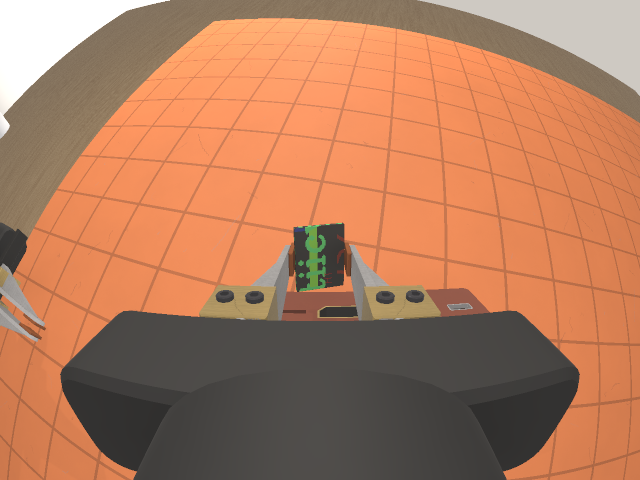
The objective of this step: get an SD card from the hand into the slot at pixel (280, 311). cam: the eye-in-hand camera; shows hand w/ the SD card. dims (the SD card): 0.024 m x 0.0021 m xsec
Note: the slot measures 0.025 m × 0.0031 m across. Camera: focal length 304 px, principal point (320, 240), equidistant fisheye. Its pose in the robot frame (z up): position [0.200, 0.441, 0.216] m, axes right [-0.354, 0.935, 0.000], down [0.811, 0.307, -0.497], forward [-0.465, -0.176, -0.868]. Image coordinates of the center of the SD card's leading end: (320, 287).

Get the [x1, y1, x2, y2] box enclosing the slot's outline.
[255, 309, 306, 313]
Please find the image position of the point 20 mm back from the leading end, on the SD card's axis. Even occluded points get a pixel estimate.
(319, 249)
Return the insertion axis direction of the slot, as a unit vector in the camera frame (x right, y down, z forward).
[0.00, 0.96, 0.29]
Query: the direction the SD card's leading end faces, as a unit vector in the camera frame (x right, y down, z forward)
[0.01, 0.95, 0.30]
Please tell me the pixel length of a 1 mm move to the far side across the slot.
1.0
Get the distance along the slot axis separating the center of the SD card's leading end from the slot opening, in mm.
10.2
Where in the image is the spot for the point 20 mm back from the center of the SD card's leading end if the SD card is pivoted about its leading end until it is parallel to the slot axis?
(320, 249)
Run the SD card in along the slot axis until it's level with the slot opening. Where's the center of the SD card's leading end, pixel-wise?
(320, 305)
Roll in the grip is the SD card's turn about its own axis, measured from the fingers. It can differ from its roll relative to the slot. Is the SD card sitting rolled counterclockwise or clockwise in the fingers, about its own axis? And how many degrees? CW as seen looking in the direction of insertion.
17 deg counterclockwise
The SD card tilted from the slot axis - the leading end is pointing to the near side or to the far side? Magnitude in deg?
1 deg to the far side
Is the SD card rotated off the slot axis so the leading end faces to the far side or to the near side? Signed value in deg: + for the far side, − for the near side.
1
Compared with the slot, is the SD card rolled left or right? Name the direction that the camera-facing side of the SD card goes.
right
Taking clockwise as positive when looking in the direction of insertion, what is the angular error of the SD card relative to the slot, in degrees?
-17°
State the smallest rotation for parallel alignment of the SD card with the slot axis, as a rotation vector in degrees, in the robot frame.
[0, -1, -1]
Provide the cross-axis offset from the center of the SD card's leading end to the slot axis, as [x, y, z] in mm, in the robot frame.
[11.1, -16.7, 4.2]
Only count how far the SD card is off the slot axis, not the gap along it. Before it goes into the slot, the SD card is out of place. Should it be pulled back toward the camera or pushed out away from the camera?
Pulled back
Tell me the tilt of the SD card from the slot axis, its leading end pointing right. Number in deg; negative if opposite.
1
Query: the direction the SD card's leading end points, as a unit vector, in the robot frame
[0.63, 0.25, -0.73]
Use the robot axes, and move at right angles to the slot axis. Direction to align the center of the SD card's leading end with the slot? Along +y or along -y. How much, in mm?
16.7 mm -y
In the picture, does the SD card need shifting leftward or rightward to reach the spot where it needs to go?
It needs shifting leftward.
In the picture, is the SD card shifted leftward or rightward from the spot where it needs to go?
It's shifted rightward.
